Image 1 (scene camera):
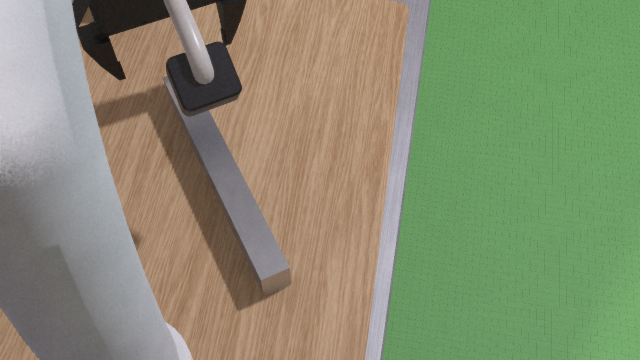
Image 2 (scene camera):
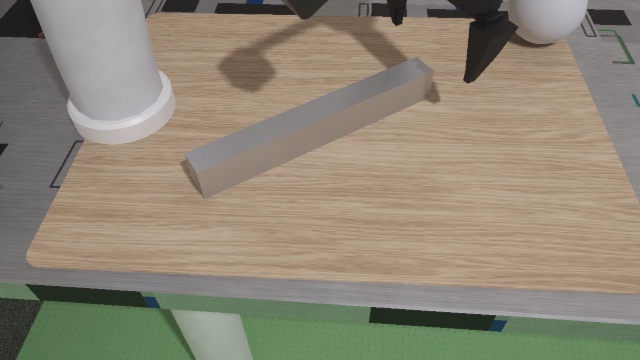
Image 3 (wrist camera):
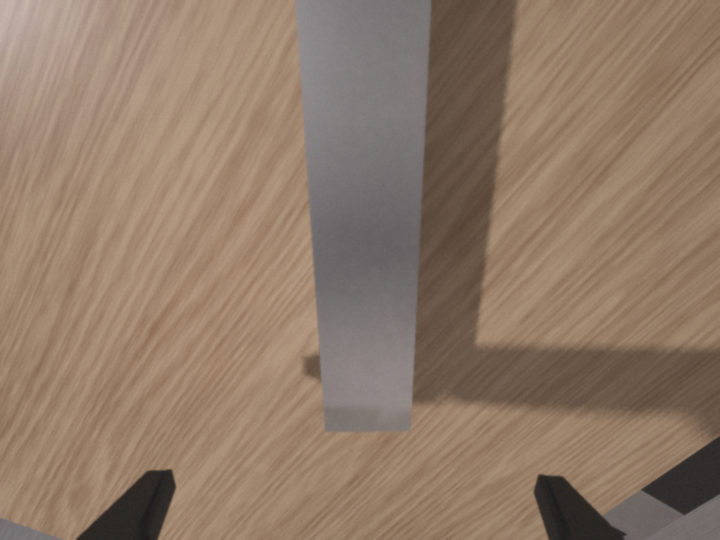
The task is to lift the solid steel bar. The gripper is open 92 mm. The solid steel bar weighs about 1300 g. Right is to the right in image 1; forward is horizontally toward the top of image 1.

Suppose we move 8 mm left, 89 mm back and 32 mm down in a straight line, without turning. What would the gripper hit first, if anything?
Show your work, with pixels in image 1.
Path of the gripper's tip: (175, 59) to (161, 162)
Height above the table: 46 mm to 14 mm
After 76 mm, a finger hits the solid steel bar at (213, 119).
Answer: The solid steel bar
